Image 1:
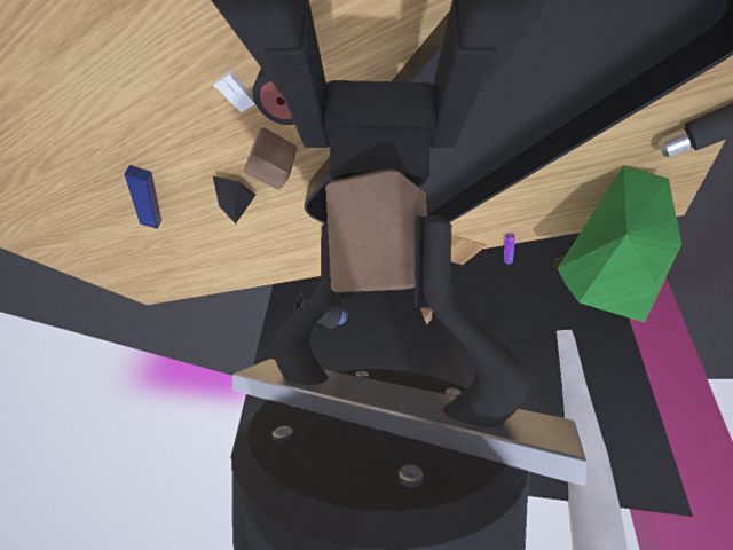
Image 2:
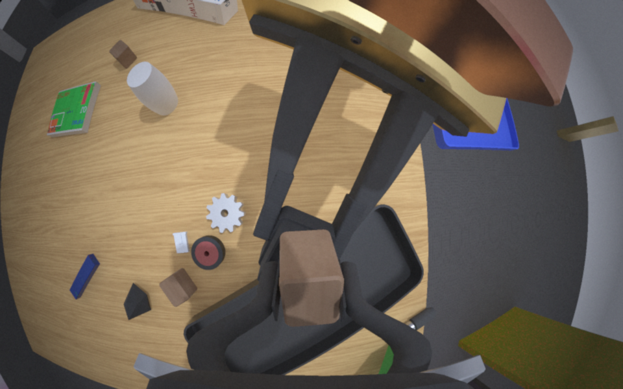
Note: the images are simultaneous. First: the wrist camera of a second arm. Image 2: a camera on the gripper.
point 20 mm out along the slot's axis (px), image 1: [376, 248]
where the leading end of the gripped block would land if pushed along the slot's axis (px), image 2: [305, 250]
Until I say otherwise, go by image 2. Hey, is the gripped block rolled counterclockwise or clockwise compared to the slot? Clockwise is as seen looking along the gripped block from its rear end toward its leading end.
counterclockwise
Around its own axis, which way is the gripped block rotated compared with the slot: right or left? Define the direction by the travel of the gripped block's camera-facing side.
left
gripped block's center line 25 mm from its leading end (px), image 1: [384, 274]
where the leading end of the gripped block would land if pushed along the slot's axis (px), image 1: [379, 176]
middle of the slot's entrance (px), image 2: [293, 269]
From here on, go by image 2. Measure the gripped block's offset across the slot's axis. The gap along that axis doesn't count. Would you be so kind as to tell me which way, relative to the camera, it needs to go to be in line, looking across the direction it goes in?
Away from the camera
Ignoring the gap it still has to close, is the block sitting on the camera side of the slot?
Yes
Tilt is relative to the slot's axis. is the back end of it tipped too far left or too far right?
right
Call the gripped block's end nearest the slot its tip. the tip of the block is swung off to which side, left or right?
left
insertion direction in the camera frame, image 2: [-0.01, -0.47, 0.88]
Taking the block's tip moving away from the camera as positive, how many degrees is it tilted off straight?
2.5°
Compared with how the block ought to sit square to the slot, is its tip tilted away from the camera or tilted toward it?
Away from the camera
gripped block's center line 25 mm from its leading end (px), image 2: [311, 297]
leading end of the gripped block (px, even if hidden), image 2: [305, 254]
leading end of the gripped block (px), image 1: [379, 187]
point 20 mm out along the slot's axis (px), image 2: [291, 301]
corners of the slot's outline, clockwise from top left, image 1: [333, 173], [425, 175], [409, 197], [342, 195]
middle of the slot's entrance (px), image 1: [377, 187]
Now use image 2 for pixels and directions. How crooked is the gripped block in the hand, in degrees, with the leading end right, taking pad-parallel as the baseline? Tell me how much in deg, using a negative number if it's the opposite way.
-6.0
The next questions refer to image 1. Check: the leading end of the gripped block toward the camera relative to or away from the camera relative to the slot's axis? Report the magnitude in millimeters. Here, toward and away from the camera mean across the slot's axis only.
toward, 14.0 mm
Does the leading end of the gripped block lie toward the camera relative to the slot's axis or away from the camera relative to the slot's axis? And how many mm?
toward, 14.0 mm
